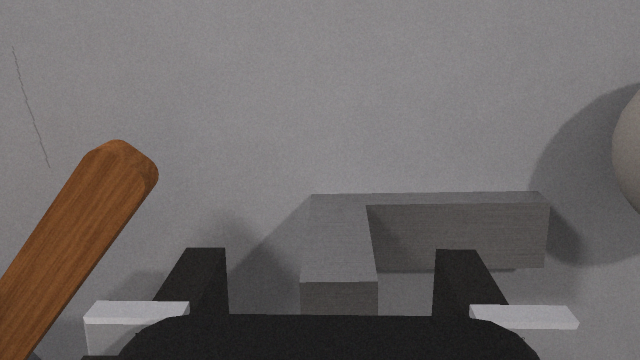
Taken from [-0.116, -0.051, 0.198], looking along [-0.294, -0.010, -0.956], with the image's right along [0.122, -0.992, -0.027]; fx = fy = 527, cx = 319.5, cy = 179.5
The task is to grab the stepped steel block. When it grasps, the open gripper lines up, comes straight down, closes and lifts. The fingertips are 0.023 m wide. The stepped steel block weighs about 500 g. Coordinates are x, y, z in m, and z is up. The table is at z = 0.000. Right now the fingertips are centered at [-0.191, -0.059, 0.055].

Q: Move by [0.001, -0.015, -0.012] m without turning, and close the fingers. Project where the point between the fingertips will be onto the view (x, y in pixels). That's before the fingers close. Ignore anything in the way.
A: [377, 269]

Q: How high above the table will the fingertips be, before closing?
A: 0.043 m

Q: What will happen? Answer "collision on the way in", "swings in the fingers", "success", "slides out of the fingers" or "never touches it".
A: success

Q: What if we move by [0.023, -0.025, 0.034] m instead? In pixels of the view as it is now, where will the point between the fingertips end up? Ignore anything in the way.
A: [452, 280]

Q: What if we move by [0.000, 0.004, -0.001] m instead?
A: [316, 279]
